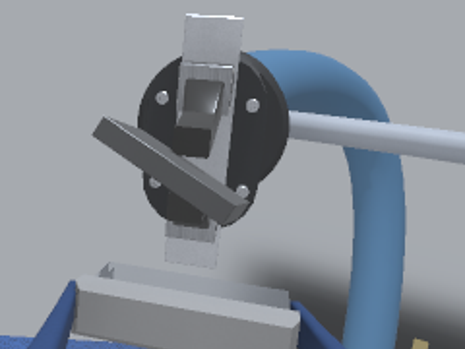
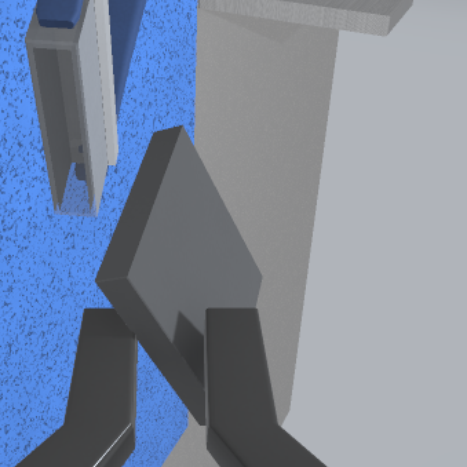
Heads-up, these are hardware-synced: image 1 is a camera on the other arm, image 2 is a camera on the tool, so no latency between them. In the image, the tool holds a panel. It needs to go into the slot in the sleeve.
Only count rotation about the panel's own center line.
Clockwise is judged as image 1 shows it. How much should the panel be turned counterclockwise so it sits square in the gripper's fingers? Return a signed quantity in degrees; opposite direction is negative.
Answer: 26
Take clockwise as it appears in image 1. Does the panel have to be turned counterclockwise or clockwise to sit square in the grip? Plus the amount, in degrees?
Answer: 26 degrees counterclockwise
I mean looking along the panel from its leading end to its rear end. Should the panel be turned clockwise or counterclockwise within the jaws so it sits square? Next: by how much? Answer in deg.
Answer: 26 degrees counterclockwise
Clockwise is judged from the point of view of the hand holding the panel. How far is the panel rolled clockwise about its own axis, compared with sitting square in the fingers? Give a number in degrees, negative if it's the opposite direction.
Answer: -26
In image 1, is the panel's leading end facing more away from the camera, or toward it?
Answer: Toward
